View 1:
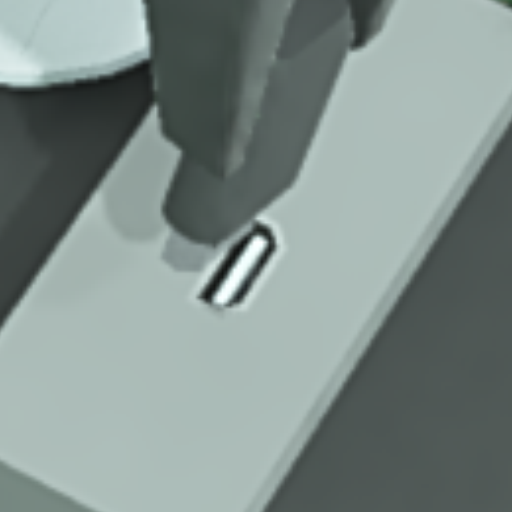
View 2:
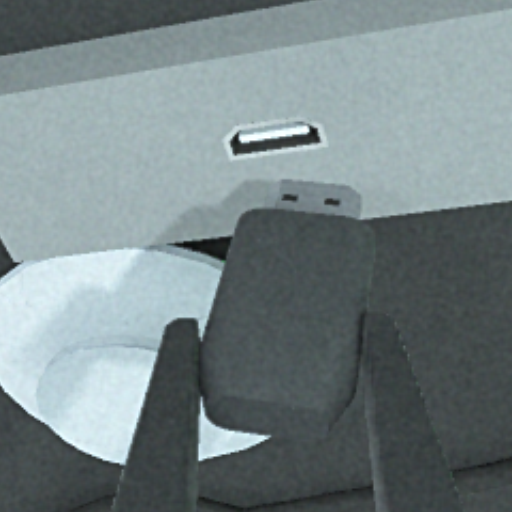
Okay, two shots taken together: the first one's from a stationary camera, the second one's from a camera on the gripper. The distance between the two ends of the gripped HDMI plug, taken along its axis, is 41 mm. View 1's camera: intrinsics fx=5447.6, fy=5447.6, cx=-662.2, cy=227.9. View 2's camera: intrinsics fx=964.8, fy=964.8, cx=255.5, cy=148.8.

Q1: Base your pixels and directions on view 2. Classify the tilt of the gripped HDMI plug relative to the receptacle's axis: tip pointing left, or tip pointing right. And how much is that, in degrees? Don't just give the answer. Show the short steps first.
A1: Tip at (315,192)
30 mm back along its center line: (281,348)
If it were straight, that would be at (304,353)
The difference has a component of 24.1 px left
At about 7.99 px/mm, that's 24.1 / 7.99 = 3.0 mm
Its back end leans asin(3.0 / 30) = 6° that way, so its tip points right
Final answer: 6 deg right

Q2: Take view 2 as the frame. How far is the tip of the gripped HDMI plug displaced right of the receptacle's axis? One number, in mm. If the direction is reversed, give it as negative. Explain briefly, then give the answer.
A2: Tip at (315,192), receptacle at (273,137)
Gap along the axis ≈ 11.1 mm
Pushed straight in, it lands at (318,145)
Its miss has a component of 45.4 px right
Scale that way ≈ 6.34 px/mm
Offset = 45.4 / 6.34 = 7.2 mm
Final answer: 7.2

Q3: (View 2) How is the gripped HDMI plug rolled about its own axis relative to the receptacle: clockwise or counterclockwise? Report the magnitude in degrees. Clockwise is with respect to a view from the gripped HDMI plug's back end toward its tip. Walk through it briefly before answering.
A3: Across its tip, its midline runs from (269,187) to (362,197)
Matched to the receptacle, that would run from (270,195) to (361,189)
So it's rolled about 13° clockwise
Final answer: 13 deg clockwise

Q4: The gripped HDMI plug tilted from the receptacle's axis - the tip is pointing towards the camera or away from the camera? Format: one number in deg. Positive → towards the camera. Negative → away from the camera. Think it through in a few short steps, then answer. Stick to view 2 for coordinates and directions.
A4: If it were straight, the gripped HDMI plug would be seen about 42° from end-on
It's seen about 42° from end-on
Its back end leans 42 - 42 = 0°
Final answer: 0

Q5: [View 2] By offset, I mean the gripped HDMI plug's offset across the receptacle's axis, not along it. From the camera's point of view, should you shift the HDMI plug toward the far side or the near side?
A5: The near side
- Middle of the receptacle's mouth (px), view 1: (241,266)
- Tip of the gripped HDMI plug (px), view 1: (210,240)
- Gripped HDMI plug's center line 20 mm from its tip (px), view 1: (252,134)
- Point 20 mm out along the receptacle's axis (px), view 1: (270,170)
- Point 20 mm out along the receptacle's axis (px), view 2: (262,225)
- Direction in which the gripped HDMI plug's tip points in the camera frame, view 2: [0.19, -0.62, 0.76]
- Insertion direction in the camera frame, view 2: [0.09, -0.64, 0.77]
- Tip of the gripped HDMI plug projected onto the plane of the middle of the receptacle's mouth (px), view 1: (195,293)

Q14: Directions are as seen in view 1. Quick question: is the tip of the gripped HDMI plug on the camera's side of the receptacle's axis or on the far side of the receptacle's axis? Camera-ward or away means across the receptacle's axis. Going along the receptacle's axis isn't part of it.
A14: Camera's side

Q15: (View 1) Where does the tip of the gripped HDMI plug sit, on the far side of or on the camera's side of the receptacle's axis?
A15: Camera's side
